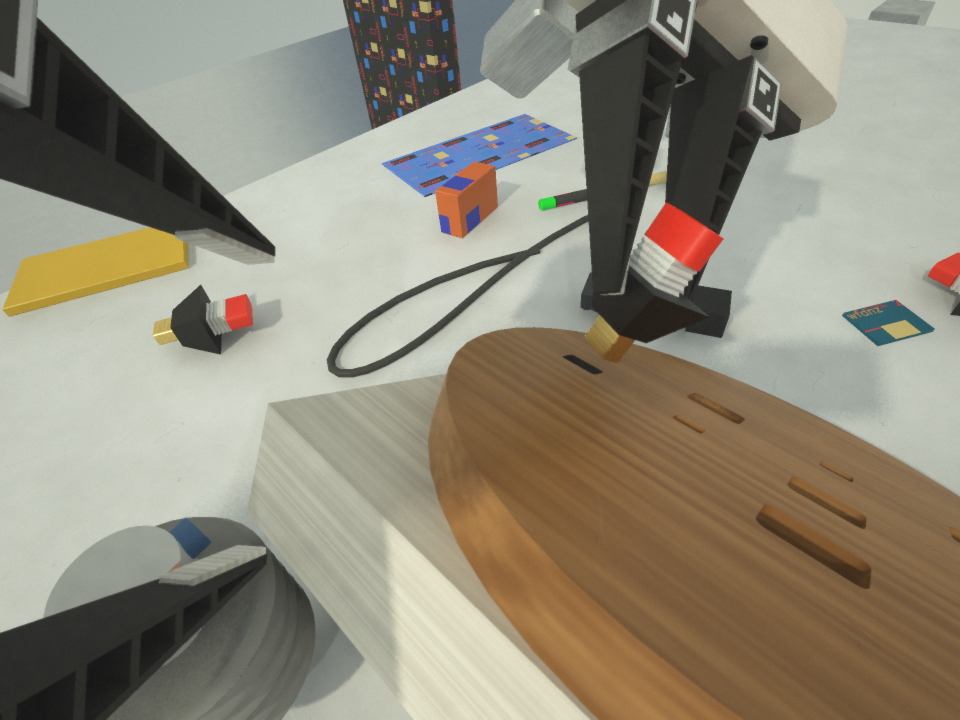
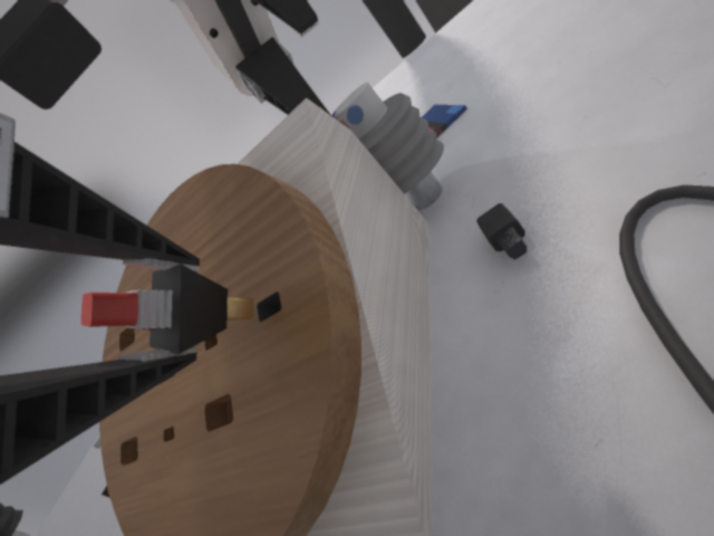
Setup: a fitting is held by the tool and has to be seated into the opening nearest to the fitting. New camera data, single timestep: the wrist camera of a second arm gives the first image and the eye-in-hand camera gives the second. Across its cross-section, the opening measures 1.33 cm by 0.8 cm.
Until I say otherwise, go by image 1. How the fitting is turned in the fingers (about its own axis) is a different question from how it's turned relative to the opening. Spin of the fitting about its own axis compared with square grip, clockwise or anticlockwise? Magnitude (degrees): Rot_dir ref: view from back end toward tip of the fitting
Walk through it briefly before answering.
Across its tip, its midline runs from (591, 338) to (610, 361)
Square in the fingers, that would run from (591, 338) to (610, 361)
So it's rolled about 0°
So: 0 degrees
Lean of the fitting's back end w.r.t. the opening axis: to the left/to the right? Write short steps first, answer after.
Tip at (600, 349)
30 mm back along its center line: (656, 272)
If it were straight, that would be at (638, 262)
The difference has a component of 20.4 px to the right
At about 3.37 px/mm, that's 20.4 / 3.37 = 6.1 mm
Its back end leans asin(6.1 / 30) = 12° that way, so its tip points to the left
So: Right
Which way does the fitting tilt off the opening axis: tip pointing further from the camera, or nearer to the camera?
Further
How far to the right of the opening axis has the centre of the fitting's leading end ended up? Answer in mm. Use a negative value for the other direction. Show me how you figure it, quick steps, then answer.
Tip at (600, 349), opening at (582, 364)
Gap along the axis ≈ 7.3 mm
Pushed straight in, it lands at (592, 369)
Its miss has a component of 10.9 px to the right
Scale that way ≈ 3.06 px/mm
Offset = 10.9 / 3.06 = 3.6 mm
So: 3.6
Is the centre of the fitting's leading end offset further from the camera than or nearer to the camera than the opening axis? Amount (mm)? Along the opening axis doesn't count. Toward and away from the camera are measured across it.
1.6 mm nearer
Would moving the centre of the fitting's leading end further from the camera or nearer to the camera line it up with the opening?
Further
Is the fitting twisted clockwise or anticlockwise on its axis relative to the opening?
Clockwise
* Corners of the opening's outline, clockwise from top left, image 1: (560, 356), (572, 354), (604, 372), (593, 375)
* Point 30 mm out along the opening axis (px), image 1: (618, 280)
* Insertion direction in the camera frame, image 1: [-0.31, 0.89, 0.34]
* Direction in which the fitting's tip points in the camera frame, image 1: [-0.47, 0.77, 0.42]
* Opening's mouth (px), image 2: (268, 306)
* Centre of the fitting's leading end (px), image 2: (246, 308)
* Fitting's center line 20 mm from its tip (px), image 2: (188, 308)
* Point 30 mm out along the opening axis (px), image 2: (193, 297)
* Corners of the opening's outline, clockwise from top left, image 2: (256, 303), (278, 290), (282, 310), (259, 323)
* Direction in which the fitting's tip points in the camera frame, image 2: [0.74, 0.05, 0.67]
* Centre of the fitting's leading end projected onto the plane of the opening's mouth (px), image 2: (262, 310)
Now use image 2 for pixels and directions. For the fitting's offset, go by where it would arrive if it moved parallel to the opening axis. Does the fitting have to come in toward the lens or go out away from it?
in
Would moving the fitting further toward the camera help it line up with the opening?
Yes
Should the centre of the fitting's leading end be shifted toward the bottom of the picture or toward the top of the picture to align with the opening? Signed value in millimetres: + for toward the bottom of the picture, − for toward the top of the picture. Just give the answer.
-1.6
